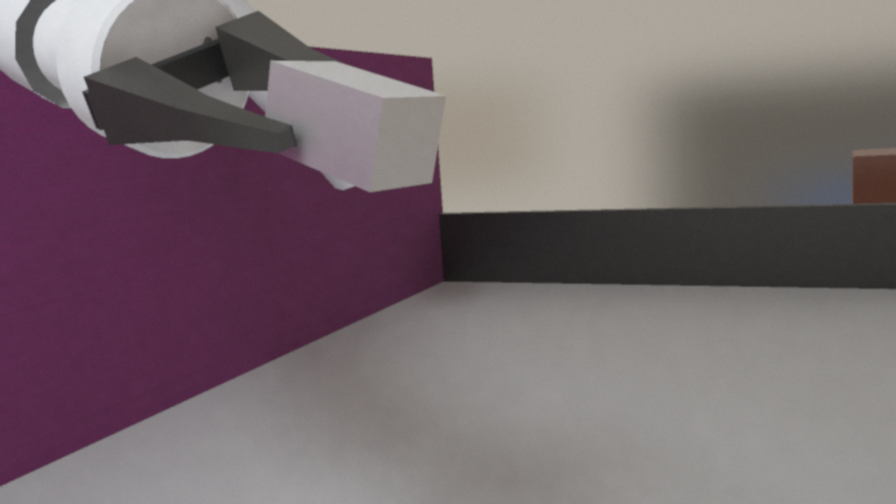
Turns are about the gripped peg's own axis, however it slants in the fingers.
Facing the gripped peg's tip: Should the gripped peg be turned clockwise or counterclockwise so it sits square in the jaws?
Counterclockwise

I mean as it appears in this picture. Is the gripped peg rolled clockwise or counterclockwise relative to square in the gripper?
Clockwise

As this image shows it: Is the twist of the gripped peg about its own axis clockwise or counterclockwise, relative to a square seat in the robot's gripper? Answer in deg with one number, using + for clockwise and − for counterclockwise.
20.8

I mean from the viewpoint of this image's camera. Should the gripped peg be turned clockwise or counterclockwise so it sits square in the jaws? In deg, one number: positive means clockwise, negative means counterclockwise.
-20.8
